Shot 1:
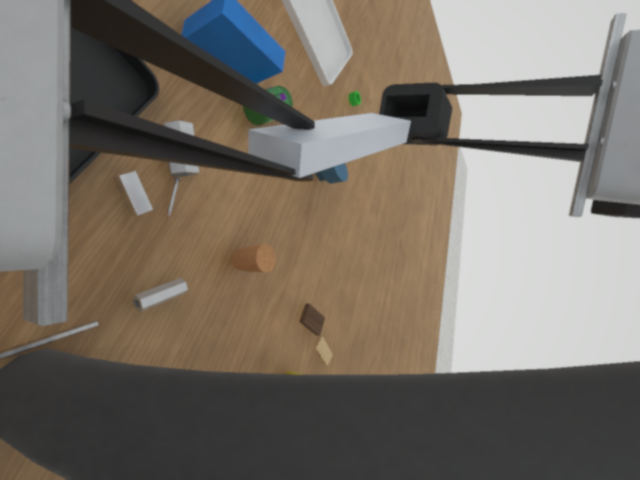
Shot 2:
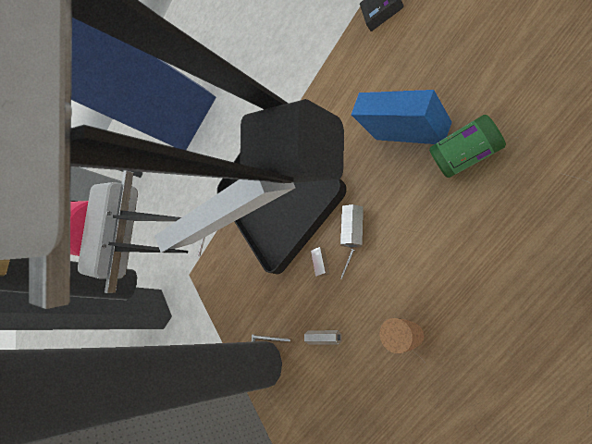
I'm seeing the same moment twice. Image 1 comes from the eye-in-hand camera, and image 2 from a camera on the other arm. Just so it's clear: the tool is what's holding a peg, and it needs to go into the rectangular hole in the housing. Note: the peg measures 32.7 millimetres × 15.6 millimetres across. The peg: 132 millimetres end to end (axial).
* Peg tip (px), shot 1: (388, 127)
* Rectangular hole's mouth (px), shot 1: (405, 105)
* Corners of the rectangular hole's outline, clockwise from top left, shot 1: (386, 95), (430, 94), (426, 116), (383, 116)
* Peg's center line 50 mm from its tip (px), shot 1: (356, 134)
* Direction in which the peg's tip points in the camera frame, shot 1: [0.57, -0.34, 0.75]
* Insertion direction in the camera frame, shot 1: [0.50, -0.01, 0.87]
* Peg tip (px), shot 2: (276, 179)
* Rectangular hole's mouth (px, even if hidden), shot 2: (270, 149)
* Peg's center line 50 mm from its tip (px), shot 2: (229, 207)
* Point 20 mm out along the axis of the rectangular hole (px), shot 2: (247, 153)
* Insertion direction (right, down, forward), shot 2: [0.81, 0.02, -0.59]
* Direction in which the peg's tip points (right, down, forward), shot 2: [0.73, -0.33, -0.60]
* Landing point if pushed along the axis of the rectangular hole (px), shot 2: (280, 178)
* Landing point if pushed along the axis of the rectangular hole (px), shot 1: (389, 128)

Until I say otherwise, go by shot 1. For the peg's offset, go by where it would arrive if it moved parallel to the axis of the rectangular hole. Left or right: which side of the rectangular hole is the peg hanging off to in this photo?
left

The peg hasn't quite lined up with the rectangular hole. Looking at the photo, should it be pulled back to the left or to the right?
It should be pulled back to the right.

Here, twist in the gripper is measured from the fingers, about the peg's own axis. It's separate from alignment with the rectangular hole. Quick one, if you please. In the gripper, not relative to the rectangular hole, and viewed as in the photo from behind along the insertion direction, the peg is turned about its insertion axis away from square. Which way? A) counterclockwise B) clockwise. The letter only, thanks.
B

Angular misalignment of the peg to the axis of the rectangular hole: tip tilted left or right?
Right

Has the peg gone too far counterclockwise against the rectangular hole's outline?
No

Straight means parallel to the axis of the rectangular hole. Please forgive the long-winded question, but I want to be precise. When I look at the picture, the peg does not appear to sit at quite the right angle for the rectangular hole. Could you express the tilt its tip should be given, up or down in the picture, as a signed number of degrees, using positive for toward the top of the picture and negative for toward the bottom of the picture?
-19°

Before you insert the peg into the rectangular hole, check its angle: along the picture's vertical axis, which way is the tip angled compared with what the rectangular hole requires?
Up

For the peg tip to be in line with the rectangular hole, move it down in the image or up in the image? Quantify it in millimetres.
Up, 15.1 mm

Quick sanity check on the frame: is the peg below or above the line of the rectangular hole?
Below

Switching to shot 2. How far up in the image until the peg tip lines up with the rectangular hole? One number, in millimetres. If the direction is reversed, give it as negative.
+18.7
